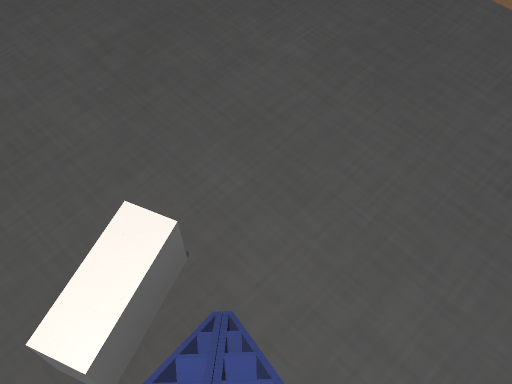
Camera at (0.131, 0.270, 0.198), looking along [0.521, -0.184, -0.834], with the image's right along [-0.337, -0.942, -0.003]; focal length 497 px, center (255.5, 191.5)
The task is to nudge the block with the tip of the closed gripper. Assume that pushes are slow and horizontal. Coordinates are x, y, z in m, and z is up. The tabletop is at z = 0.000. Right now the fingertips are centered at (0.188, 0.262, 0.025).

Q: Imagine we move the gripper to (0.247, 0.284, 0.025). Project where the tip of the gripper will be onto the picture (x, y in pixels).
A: (128, 213)

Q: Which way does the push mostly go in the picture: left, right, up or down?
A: up

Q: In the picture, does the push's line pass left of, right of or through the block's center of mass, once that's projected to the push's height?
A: Right of it

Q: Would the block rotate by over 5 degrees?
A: Yes.

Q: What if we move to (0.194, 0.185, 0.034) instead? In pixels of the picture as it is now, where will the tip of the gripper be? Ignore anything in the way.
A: (414, 238)

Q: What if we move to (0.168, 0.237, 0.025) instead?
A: (310, 360)

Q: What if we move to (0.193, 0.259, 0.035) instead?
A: (226, 305)

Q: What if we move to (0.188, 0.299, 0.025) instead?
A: (119, 365)
